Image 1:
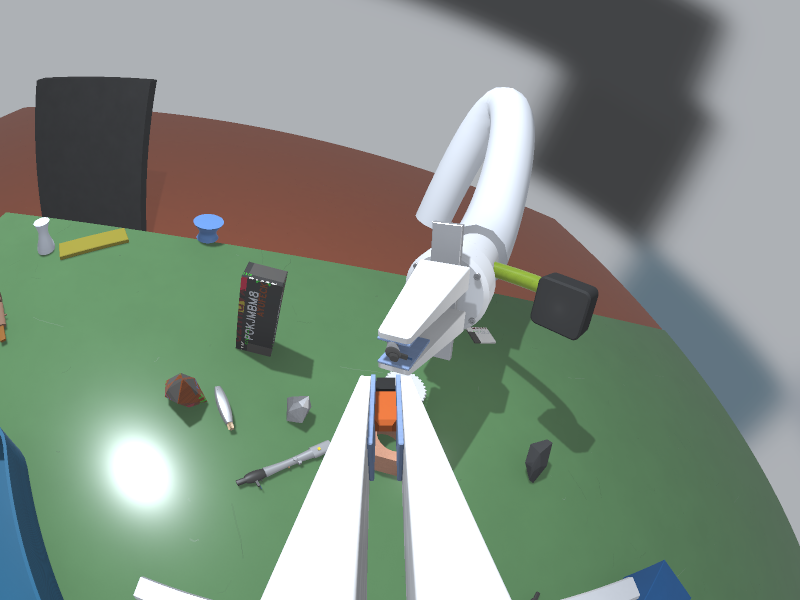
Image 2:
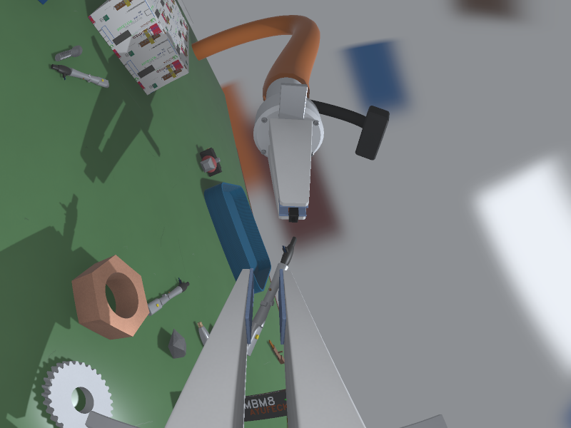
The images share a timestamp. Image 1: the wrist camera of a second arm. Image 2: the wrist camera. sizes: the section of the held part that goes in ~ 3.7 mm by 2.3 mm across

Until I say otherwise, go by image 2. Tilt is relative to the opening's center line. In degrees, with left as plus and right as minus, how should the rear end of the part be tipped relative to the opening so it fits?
-21°
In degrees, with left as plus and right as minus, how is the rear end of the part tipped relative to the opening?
+21°
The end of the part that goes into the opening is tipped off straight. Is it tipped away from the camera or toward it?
away
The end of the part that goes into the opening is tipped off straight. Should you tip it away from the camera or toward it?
toward
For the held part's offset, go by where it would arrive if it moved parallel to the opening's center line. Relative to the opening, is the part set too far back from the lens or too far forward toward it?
Too far forward toward the lens, 3.3 mm.
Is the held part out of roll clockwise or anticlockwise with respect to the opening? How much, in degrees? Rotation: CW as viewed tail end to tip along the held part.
Can't tell exactly from this view: somewhere between 13° anticlockwise and 43° anticlockwise. I'd look again from closer, or from another side.
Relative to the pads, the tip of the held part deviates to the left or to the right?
right
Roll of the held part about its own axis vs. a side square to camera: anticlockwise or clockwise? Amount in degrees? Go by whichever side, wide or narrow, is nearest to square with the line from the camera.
Hard to tell from this view: probably between 29° clockwise and 33° anticlockwise. A closer look or another angle would help.
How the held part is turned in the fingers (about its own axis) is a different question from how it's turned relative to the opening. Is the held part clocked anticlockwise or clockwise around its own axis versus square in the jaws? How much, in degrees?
Unclear from this view: probably between 15° anticlockwise and 46° anticlockwise. I'd look again from closer, or from another side.
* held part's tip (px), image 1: (393, 359)
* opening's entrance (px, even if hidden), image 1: (385, 382)
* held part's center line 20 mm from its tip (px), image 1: (392, 349)
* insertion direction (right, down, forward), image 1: [0.03, 0.41, -0.91]
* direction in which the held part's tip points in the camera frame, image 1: [0.05, 0.05, -1.00]
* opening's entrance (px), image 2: (293, 219)
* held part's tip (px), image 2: (294, 238)
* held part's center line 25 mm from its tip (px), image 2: (278, 275)
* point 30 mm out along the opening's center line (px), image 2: (296, 261)
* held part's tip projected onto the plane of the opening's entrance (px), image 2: (293, 215)
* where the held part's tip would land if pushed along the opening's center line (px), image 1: (394, 383)
